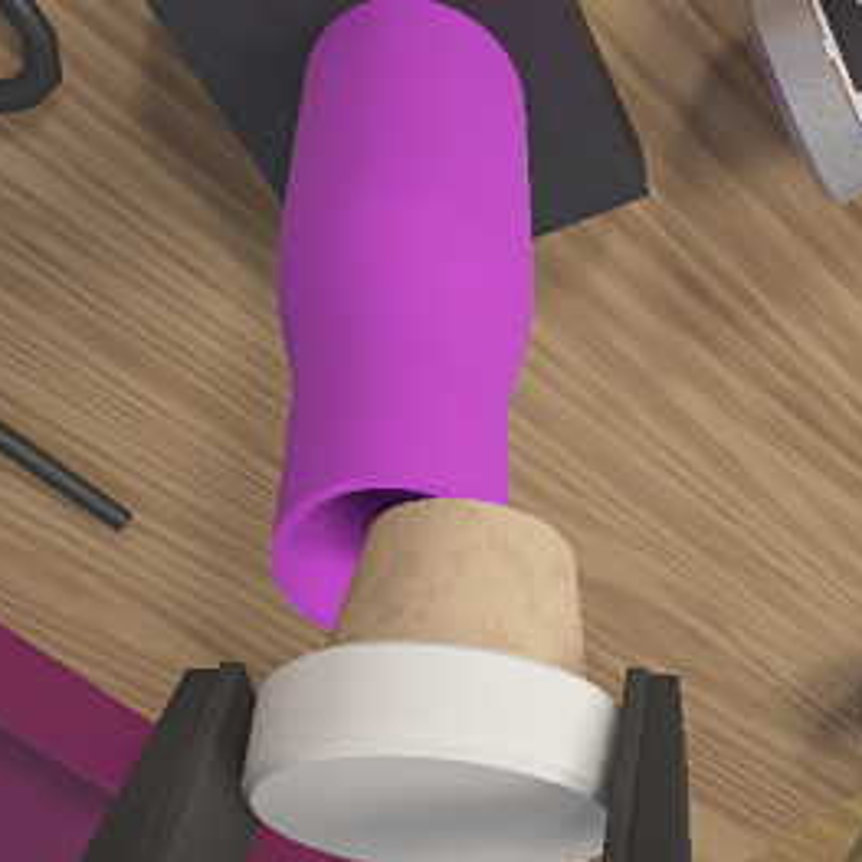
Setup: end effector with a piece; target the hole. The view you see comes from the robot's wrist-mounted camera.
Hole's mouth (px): [394, 566]
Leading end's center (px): [473, 552]
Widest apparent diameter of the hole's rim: 215 px
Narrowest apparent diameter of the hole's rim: 149 px
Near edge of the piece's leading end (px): [473, 500]
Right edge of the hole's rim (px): [499, 572]
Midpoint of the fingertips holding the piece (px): [449, 710]
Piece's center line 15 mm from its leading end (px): [456, 684]
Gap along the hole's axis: 25 mm
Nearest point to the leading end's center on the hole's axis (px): [386, 719]
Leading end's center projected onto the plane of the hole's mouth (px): [472, 400]
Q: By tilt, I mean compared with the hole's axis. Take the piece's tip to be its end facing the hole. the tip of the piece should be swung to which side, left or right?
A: left
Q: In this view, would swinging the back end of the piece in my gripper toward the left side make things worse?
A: Yes
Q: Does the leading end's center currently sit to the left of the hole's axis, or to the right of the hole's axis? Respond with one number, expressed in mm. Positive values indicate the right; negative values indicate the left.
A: 9
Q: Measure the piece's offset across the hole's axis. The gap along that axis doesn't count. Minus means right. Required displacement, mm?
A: 9 mm
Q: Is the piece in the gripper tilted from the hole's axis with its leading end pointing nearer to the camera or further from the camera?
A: Nearer
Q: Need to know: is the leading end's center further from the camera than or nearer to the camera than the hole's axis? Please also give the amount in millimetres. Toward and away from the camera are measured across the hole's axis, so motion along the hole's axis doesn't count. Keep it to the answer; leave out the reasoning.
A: 27 mm nearer
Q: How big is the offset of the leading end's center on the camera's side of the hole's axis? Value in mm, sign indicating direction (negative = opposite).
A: 27
